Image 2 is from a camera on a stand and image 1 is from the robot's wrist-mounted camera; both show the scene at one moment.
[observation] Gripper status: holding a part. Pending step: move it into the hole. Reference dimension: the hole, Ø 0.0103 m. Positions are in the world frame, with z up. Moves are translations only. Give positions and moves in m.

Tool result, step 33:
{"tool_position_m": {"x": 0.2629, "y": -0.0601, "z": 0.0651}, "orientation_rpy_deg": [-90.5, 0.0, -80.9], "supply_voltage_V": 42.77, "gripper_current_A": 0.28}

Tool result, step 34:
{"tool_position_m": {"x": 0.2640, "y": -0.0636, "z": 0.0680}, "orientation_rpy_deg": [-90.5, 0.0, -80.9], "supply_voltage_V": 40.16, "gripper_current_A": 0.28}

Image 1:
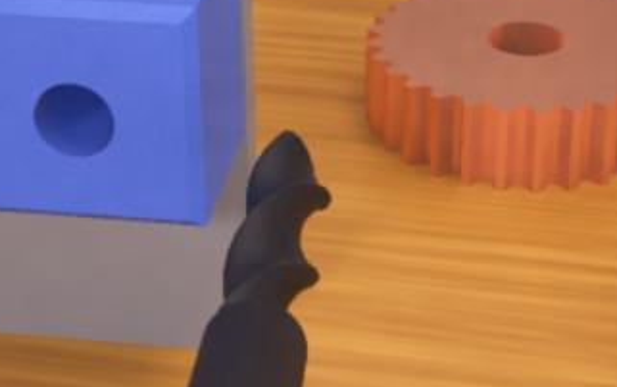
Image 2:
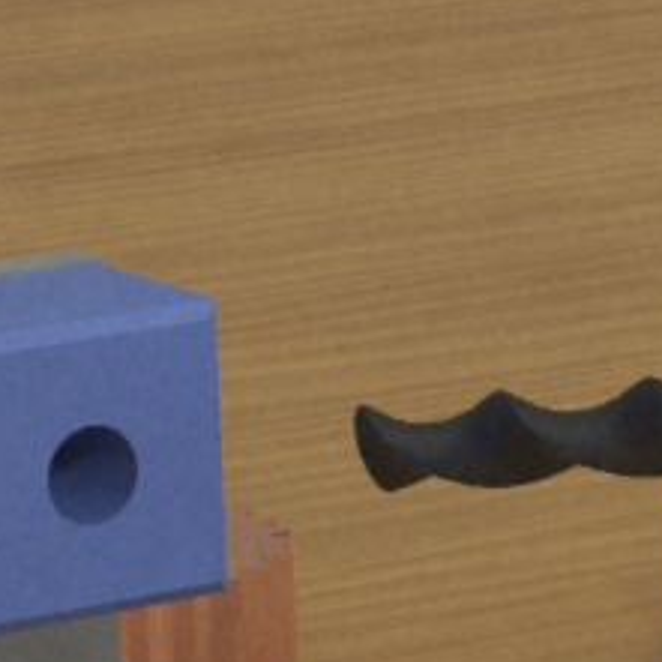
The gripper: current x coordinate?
0.2640
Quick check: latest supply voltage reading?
40.16 V
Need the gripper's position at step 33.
{"x": 0.2629, "y": -0.0601, "z": 0.0651}
